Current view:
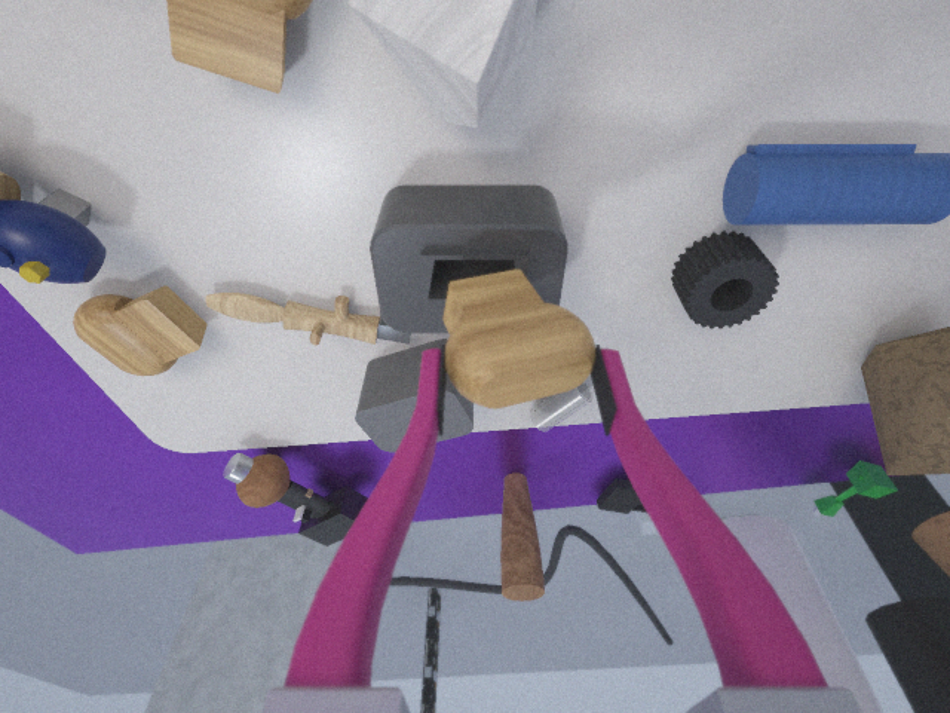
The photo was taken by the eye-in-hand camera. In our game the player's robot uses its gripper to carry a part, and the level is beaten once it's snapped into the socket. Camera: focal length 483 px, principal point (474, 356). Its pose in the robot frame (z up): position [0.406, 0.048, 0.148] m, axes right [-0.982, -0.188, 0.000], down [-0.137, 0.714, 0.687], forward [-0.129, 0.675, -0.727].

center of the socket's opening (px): (474, 280)
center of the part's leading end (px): (484, 291)
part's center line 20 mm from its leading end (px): (509, 335)
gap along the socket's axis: 0.6 cm
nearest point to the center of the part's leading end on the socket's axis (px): (474, 292)
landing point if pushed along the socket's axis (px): (483, 279)

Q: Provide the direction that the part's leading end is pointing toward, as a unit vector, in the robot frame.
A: [0.31, 0.07, -0.95]

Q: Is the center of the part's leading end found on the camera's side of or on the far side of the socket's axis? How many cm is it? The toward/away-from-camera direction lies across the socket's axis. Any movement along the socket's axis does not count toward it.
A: 0.0 cm

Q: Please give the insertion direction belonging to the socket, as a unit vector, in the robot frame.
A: [0.00, 0.00, -1.00]

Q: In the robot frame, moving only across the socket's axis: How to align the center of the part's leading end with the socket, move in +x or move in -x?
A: +x

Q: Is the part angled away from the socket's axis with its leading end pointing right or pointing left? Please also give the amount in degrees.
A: 18.2° left

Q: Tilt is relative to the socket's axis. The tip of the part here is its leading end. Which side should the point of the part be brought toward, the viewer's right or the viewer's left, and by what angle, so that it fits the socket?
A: The viewer's right, 18.2°

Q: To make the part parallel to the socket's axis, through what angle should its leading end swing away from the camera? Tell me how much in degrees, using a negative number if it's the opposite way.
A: -0.1

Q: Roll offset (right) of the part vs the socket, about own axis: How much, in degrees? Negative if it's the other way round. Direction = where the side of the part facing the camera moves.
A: 0.0

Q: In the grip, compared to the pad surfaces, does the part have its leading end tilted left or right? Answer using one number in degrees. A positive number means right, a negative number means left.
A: -18.2
